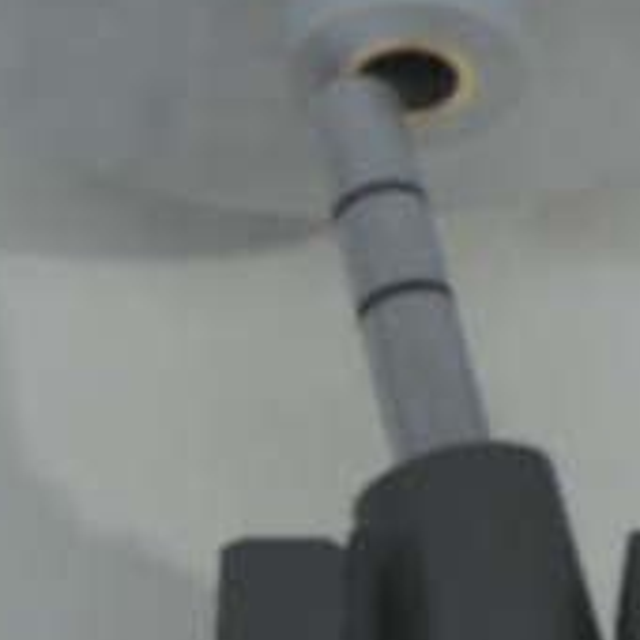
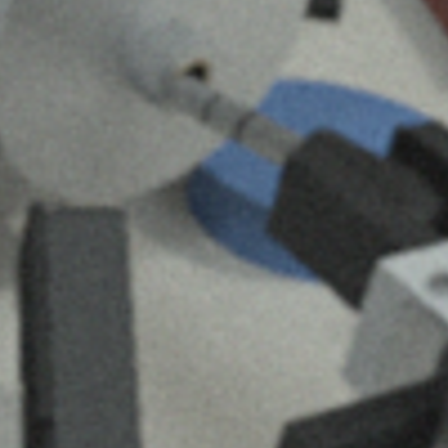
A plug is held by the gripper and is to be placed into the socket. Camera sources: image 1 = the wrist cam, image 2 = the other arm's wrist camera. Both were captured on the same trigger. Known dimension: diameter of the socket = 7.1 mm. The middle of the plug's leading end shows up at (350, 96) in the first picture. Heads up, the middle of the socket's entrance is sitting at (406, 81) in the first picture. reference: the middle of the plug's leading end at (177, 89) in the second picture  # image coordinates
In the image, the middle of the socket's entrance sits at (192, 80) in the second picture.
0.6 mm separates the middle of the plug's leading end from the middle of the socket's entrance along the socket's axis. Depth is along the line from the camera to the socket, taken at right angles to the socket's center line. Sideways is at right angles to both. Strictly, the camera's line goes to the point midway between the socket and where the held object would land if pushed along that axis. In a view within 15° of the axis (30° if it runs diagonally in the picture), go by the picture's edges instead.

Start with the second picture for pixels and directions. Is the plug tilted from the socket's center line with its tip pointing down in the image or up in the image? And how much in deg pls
Down, 7°

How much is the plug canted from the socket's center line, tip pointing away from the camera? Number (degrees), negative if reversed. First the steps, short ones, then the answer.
If it were straight, the plug would be seen about 48° from end-on
It's seen about 57° from end-on
Its rear end leans 57 - 48 = 9° farther from the camera, so its tip points closer to the camera
Answer: -9

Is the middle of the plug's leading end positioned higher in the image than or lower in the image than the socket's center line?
Lower

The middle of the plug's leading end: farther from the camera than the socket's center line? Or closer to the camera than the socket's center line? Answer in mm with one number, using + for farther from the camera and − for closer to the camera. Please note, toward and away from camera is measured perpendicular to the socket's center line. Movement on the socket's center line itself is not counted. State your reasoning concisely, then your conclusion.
The second picture: tip at (177, 89), socket at (192, 80)
The first picture: tip at (350, 96), socket at (406, 81)
Let g be the gap along the axis, d the offset away from the second picture's camera, and s the offset downward in the second picture
s ≈ 2.9 mm
In the second picture it looks -1.3 mm out along the axis: 0.75 g + 0.66 d - 0.01 s = -1.3
In the first picture it looks -3.8 mm across the axis (right is positive): 0.8 d - 0.6 s = -3.8
Solving: g = 0.6 mm, d = -2.6 mm
Answer: -2.6
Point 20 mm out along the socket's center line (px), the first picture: (416, 346)
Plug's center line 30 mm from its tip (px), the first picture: (453, 493)
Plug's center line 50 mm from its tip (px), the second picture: (409, 216)
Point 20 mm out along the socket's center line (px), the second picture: (262, 132)
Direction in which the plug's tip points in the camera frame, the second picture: [-0.61, -0.50, 0.62]
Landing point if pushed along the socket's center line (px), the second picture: (175, 87)
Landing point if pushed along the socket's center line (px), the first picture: (350, 89)
